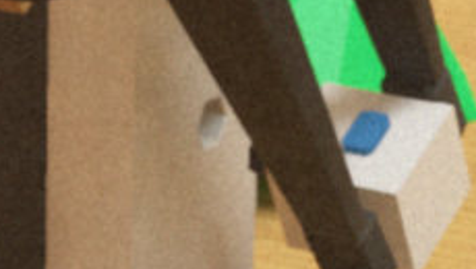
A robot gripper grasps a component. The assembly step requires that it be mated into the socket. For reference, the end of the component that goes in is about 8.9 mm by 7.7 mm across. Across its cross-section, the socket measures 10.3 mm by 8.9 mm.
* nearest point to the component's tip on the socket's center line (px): [258, 131]
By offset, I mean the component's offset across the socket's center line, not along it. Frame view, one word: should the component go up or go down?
up
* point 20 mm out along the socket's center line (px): [301, 140]
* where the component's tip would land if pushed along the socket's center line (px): [212, 144]
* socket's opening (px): [212, 122]
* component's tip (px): [258, 153]
